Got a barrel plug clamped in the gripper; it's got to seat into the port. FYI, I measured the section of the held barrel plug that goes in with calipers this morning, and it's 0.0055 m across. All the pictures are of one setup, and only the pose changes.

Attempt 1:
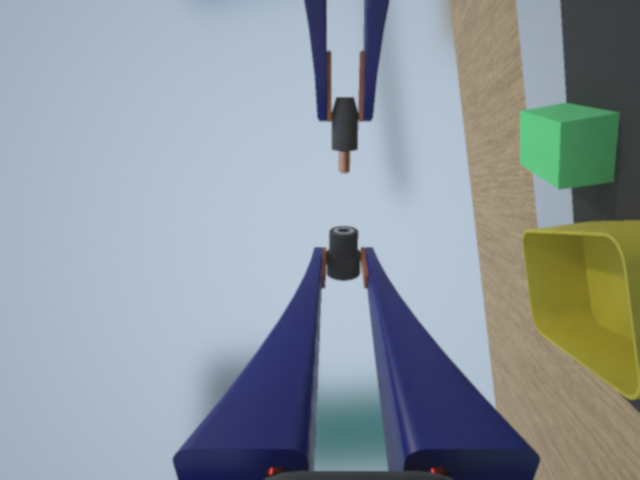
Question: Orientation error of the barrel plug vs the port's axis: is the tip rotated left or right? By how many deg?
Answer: 0 deg

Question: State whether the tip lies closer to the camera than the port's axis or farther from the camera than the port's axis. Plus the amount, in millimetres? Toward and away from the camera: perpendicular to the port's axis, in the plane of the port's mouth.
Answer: 0 mm

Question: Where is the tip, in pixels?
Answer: (344, 172)

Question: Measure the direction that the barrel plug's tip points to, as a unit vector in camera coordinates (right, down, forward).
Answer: [0.00, 0.93, 0.37]

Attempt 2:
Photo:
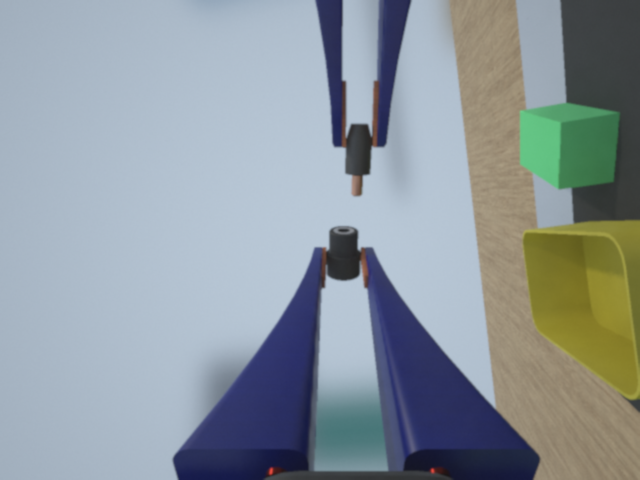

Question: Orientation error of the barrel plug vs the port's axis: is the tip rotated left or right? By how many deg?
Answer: Left, 1 deg

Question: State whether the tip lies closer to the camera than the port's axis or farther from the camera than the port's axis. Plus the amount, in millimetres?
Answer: Farther, 1 mm

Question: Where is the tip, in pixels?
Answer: (356, 195)

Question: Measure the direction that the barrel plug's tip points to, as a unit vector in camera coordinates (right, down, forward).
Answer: [-0.02, 0.94, 0.34]

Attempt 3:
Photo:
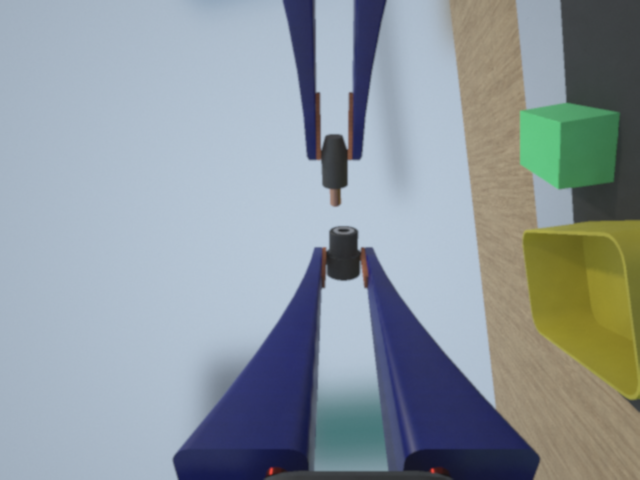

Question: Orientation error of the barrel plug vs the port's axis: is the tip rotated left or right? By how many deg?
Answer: Right, 1 deg

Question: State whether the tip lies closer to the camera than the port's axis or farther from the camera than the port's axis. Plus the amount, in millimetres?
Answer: Closer, 1 mm

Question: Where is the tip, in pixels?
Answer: (335, 205)

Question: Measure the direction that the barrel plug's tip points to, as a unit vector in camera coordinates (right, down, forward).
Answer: [0.03, 0.86, 0.51]

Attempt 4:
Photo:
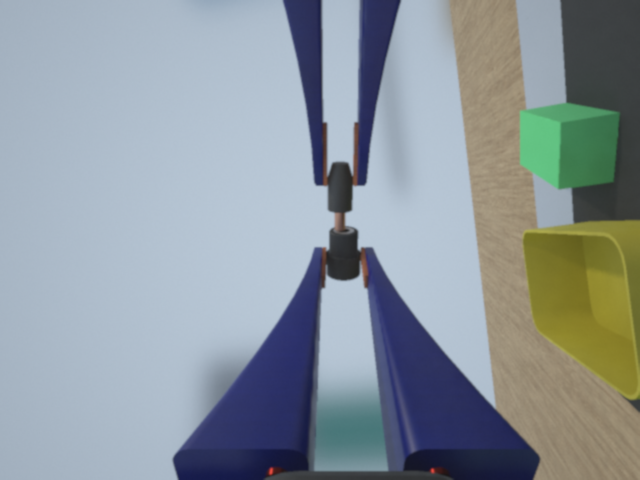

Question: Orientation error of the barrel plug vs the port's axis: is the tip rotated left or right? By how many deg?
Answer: 0 deg

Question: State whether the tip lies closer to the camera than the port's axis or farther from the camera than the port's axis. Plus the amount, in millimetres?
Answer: 0 mm

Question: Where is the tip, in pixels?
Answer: (339, 230)

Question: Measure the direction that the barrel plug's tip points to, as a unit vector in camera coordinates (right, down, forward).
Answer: [0.00, 0.93, 0.37]

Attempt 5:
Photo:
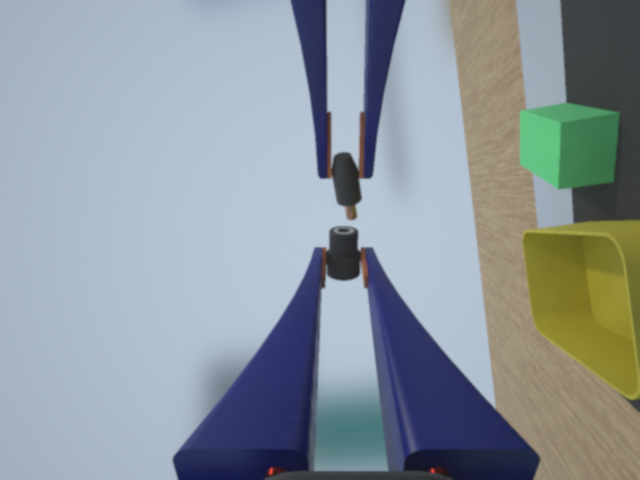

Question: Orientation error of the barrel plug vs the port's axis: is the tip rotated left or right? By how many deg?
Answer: Right, 9 deg

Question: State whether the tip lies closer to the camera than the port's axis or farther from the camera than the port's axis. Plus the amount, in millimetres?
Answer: 0 mm

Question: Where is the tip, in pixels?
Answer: (352, 218)

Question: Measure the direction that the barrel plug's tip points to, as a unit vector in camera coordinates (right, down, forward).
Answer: [0.16, 0.79, 0.60]

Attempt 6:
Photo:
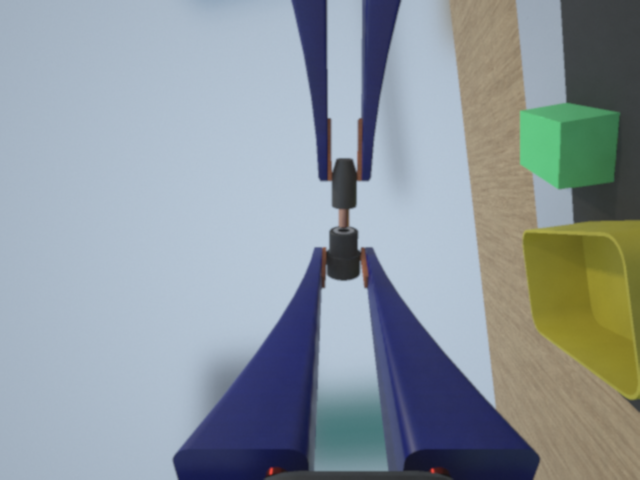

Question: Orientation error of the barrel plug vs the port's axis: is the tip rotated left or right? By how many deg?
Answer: 0 deg

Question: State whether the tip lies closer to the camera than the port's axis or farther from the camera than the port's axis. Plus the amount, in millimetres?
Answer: 0 mm

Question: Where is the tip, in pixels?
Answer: (344, 226)

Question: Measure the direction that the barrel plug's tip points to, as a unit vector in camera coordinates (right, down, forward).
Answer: [0.00, 0.93, 0.36]

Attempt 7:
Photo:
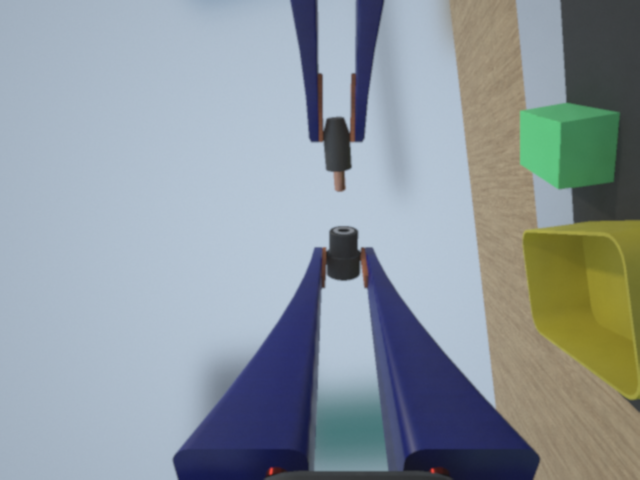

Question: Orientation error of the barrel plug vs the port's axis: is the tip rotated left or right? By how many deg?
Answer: Right, 4 deg

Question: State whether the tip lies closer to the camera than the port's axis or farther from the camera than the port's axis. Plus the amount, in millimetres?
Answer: Closer, 2 mm

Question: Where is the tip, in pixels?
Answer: (340, 190)

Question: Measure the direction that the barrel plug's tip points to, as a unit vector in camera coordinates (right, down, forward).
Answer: [0.07, 0.90, 0.42]

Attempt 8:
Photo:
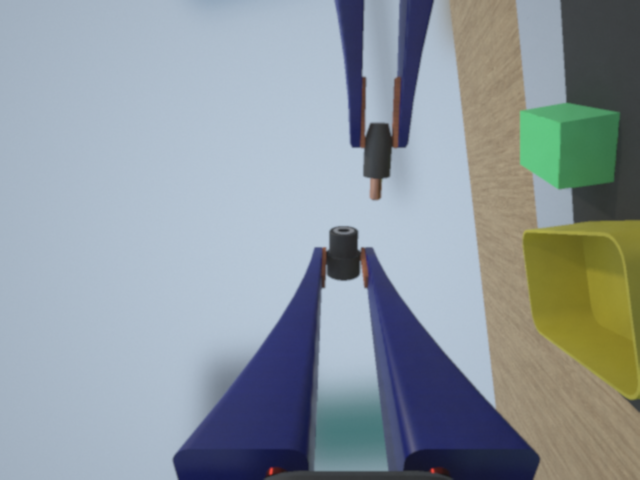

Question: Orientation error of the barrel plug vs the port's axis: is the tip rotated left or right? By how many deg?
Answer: Left, 1 deg

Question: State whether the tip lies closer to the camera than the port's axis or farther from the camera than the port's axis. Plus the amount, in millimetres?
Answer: Closer, 10 mm

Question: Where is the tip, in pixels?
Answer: (375, 199)

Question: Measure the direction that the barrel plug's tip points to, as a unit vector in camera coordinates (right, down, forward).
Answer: [-0.01, 0.93, 0.37]
